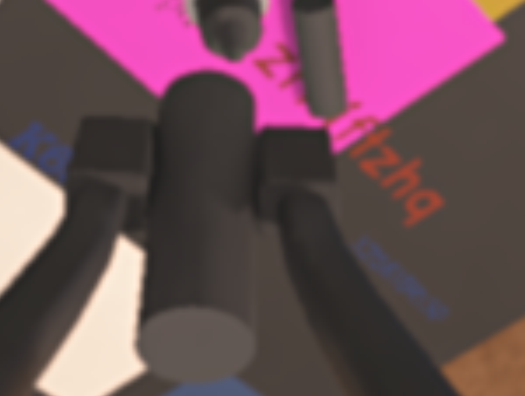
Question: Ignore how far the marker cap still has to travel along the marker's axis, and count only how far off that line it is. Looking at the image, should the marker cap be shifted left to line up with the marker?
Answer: No
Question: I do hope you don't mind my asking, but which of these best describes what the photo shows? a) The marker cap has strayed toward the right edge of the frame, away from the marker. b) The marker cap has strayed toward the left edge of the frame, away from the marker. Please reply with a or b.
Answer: b
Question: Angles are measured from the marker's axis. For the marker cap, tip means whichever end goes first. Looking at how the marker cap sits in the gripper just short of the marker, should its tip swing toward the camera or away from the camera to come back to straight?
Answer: Its tip should swing 3° away from the camera.
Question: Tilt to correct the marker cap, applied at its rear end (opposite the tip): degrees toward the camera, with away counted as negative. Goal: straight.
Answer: 3°
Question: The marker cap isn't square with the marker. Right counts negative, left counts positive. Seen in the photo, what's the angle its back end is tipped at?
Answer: 6°
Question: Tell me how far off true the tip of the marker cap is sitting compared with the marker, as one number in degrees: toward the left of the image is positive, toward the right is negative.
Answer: -6°
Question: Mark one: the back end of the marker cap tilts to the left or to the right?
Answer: left
